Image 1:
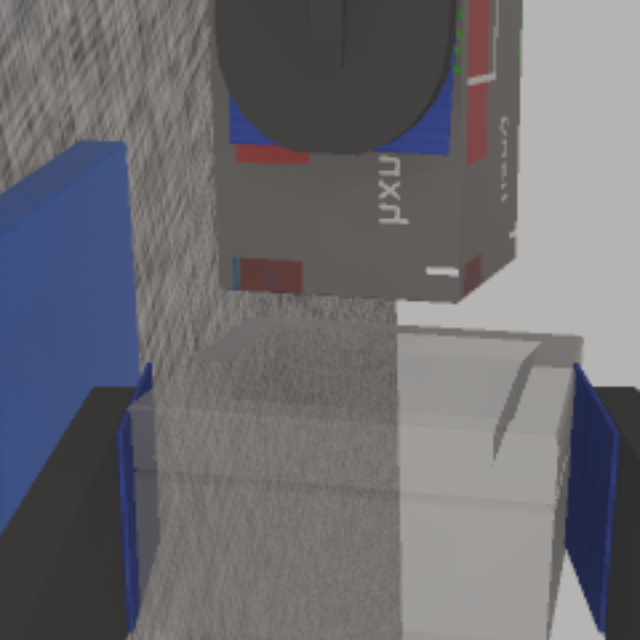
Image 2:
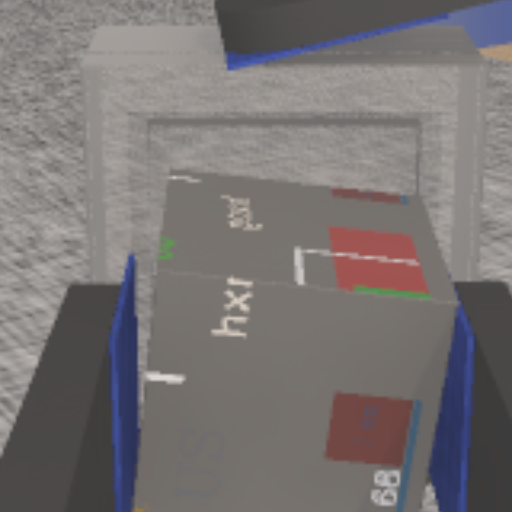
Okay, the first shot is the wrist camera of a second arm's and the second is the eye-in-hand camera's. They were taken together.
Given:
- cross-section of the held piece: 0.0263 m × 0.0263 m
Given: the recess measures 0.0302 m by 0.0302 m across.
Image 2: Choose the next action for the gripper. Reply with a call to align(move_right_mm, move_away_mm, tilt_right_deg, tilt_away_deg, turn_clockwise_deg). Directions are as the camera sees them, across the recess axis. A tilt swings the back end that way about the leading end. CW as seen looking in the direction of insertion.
align(0.7, -0.7, 0, -1, -7)
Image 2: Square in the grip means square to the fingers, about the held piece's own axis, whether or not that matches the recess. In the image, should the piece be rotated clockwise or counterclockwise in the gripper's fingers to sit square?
counterclockwise
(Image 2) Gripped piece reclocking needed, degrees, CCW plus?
+7°
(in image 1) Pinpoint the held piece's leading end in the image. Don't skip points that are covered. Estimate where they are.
(374, 273)
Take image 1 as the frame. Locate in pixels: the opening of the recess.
(378, 366)
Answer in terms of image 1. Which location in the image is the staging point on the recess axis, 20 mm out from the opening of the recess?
(381, 190)
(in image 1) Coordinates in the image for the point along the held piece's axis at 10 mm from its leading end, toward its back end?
(374, 183)
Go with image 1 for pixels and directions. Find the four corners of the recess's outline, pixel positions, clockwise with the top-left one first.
(211, 392), (284, 329), (523, 344), (495, 413)
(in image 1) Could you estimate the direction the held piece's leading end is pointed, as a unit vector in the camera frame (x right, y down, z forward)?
[0.02, 0.95, 0.31]
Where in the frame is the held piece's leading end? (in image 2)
(280, 300)
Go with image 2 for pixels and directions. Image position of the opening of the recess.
(284, 262)
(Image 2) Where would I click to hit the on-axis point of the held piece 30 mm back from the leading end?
(289, 419)
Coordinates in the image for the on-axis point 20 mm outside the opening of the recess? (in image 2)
(289, 324)
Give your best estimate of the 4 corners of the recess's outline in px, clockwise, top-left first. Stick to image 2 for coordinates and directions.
(146, 130), (423, 130), (413, 385), (153, 386)
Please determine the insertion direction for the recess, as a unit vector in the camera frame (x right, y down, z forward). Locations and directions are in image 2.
[-0.02, -0.38, 0.92]
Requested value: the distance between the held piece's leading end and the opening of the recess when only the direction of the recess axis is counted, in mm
10.6 mm
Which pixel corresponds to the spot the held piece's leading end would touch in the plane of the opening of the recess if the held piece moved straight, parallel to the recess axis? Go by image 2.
(278, 268)
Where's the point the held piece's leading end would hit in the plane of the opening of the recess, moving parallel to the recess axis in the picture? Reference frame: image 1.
(373, 364)
